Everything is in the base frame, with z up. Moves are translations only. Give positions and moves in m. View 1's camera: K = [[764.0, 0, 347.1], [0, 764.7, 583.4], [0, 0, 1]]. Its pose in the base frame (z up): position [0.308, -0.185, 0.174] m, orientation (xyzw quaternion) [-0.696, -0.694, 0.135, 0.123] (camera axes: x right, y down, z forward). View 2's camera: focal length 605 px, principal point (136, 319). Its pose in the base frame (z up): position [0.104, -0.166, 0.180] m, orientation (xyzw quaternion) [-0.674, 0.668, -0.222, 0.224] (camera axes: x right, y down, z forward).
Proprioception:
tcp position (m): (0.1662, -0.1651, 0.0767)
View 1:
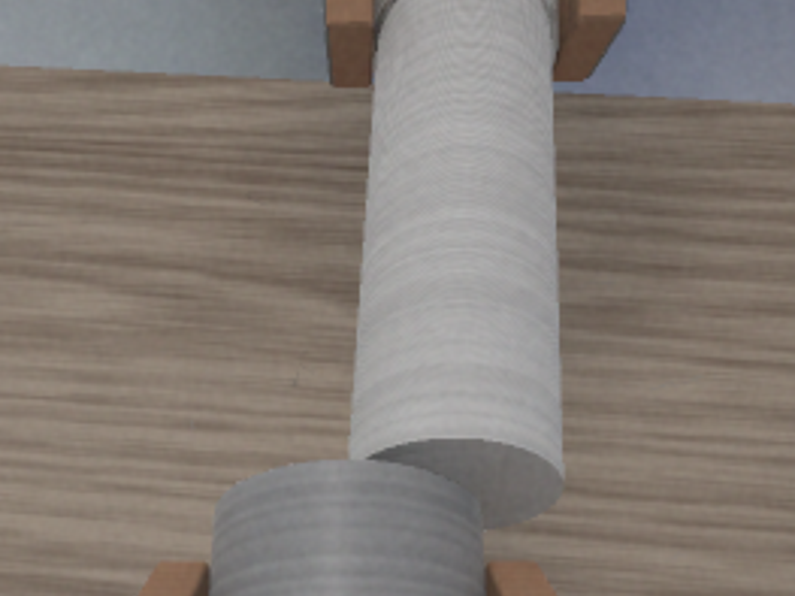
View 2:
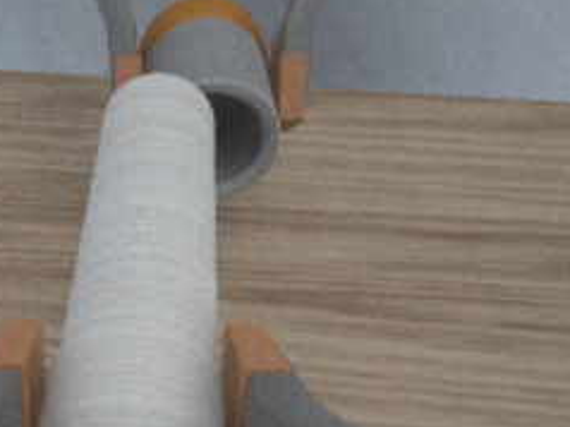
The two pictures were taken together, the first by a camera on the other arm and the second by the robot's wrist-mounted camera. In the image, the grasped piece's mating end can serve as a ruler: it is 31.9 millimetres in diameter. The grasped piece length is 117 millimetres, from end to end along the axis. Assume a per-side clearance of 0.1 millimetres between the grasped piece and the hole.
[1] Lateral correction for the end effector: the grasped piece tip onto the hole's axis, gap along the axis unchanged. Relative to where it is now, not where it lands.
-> (-0.0004, -0.0158, -0.0079)
